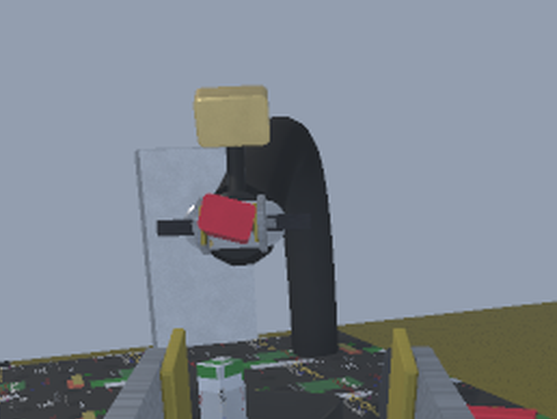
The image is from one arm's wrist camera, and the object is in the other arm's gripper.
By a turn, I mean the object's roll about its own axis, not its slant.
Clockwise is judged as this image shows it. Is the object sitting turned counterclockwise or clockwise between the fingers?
clockwise

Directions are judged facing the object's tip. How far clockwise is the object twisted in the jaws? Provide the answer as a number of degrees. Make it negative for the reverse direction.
17

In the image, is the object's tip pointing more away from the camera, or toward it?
toward

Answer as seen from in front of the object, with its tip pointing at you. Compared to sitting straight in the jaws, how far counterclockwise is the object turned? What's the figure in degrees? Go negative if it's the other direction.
-17
